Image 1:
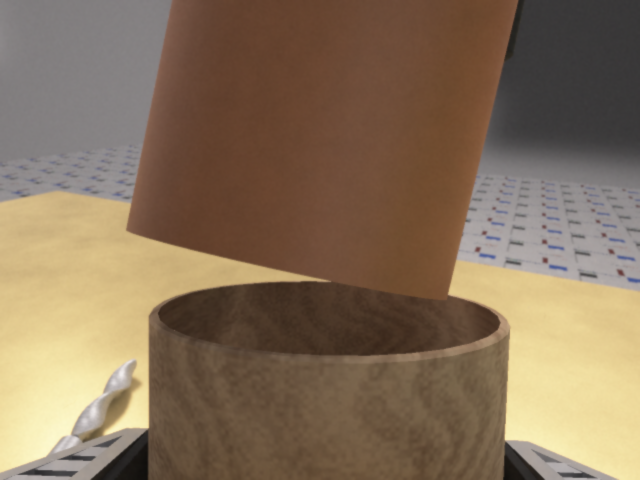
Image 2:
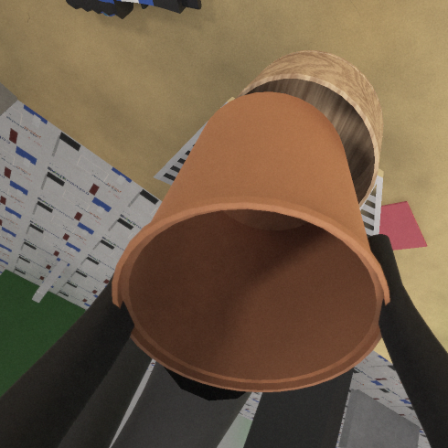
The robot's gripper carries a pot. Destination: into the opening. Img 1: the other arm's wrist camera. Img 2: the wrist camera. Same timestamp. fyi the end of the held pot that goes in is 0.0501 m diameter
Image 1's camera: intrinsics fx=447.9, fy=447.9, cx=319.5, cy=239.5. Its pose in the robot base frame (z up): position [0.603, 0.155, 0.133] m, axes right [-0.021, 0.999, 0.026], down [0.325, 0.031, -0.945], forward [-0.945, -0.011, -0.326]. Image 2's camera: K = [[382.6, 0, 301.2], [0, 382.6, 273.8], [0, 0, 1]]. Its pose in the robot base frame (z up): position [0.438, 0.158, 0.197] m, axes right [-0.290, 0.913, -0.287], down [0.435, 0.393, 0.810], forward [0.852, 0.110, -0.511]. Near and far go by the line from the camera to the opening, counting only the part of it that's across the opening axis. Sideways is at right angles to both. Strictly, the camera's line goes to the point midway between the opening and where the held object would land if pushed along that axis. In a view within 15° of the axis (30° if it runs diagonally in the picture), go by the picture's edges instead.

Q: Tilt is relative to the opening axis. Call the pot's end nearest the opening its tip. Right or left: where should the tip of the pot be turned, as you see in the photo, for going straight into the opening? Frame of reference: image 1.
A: right

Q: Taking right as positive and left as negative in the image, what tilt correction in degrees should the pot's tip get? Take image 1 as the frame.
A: 11°

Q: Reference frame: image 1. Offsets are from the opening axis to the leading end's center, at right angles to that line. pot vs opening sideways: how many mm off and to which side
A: 6.4 mm, left

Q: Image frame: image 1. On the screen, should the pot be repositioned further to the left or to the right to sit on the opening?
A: It should be repositioned further to the right.

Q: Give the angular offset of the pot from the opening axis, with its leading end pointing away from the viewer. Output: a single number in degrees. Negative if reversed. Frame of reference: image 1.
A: -4

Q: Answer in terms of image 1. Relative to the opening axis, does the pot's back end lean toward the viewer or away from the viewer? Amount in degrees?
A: 4° away

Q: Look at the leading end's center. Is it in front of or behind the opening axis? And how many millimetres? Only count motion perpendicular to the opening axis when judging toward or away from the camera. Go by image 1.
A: 2.3 mm in front

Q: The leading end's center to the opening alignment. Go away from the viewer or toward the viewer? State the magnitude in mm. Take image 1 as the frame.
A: 2.3 mm away
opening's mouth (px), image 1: x=328, y=305
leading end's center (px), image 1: x=290, y=262
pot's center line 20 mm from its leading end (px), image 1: x=316, y=142
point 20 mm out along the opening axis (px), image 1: x=330, y=186
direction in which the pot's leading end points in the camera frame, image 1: [-0.21, 0.98, -0.02]
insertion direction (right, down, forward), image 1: [-0.02, 1.00, 0.06]
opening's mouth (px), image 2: x=296, y=162
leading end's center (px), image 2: x=271, y=170
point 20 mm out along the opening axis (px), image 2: x=282, y=191
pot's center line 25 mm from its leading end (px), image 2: x=266, y=210
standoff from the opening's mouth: 7.3 mm
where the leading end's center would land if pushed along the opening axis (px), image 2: x=277, y=160
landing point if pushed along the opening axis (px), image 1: x=289, y=307
